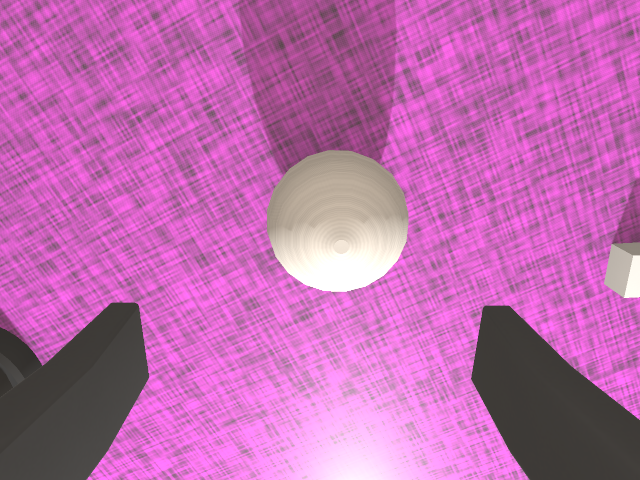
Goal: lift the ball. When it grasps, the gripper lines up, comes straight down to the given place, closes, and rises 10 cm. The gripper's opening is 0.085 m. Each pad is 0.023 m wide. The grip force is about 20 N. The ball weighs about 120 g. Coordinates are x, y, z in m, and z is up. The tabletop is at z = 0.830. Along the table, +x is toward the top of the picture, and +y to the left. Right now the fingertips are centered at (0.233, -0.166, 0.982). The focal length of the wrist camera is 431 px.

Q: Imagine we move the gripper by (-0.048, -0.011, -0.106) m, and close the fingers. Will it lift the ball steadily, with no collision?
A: No
